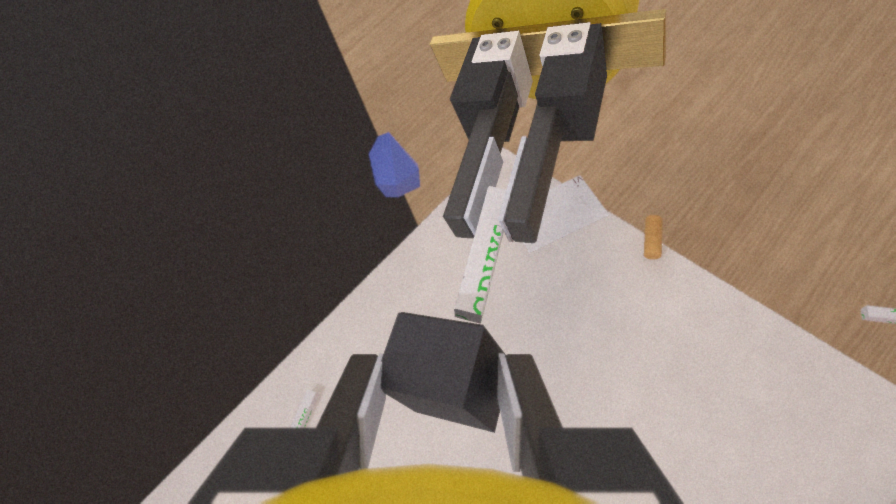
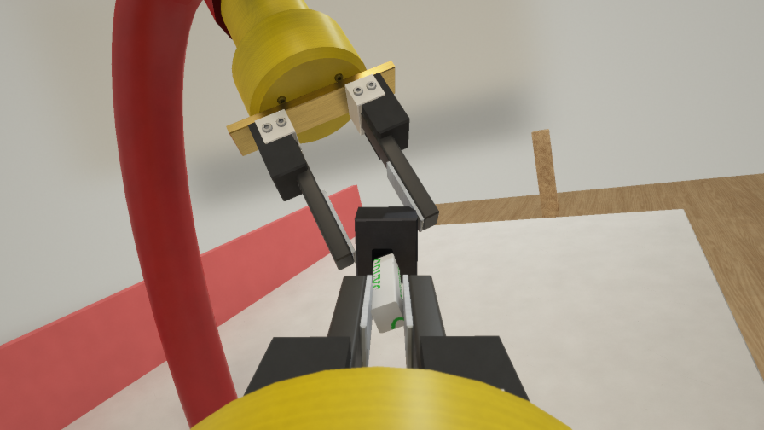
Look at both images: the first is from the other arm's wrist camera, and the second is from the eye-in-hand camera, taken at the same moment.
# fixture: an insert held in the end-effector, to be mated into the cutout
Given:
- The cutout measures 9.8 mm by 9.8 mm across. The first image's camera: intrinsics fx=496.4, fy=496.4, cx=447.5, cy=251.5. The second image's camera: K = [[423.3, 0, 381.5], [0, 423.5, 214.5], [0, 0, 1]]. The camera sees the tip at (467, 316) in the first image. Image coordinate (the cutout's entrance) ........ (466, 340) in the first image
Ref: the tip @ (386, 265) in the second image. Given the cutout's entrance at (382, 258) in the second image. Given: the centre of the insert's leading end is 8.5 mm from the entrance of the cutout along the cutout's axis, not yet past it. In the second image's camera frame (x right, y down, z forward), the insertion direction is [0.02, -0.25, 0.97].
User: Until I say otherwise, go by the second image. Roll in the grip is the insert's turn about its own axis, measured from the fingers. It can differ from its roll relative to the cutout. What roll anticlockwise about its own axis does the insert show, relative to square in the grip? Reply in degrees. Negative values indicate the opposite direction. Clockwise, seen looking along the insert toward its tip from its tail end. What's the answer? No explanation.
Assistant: 20
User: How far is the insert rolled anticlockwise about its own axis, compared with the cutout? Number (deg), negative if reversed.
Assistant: 20
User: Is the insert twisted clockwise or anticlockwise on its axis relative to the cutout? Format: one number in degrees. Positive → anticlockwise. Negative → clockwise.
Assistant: 20
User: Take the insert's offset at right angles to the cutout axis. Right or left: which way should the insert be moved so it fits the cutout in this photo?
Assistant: left
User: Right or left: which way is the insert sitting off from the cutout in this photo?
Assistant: right
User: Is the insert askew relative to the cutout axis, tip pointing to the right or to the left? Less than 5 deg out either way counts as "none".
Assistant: none
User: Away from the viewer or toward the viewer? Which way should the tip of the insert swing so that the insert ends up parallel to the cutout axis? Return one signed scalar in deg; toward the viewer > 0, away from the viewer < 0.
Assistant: 1
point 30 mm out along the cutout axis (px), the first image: (489, 260)
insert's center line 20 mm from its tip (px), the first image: (481, 263)
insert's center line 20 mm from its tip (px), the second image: (387, 283)
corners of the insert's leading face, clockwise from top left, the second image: (373, 260), (392, 252), (400, 271), (380, 278)
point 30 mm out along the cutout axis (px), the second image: (380, 285)
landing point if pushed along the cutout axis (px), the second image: (386, 259)
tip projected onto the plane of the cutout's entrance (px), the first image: (460, 339)
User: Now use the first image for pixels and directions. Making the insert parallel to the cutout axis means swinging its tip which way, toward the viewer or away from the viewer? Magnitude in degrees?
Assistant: toward, 1 deg
